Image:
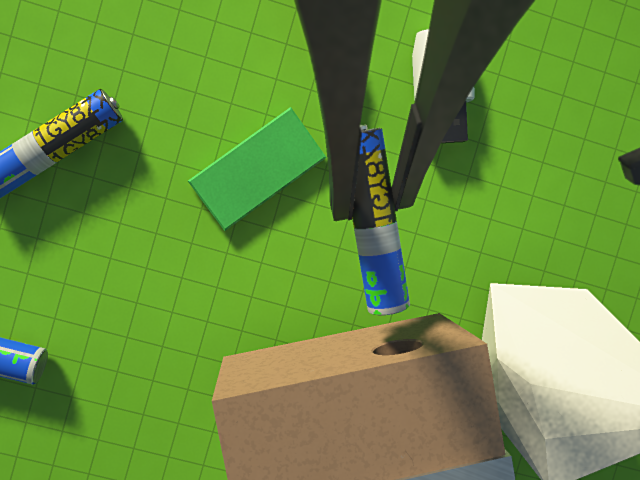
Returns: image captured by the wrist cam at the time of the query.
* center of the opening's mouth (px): (397, 346)
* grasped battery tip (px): (389, 308)
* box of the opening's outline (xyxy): [372, 339, 422, 354]
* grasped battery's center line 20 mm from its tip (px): (376, 230)
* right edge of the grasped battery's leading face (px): (409, 305)
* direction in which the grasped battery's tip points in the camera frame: [0.18, 0.97, 0.17]
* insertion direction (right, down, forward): [0.18, 0.98, 0.08]
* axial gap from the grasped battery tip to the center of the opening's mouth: 9 mm
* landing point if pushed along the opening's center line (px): (395, 343)
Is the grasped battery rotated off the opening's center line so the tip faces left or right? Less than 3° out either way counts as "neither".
neither
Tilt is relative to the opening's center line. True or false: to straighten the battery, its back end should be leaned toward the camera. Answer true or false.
false
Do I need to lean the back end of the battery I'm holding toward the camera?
No.
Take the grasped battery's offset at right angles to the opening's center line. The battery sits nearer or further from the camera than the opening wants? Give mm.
Further, 3 mm.
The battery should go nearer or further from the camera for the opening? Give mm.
Nearer, 3 mm.
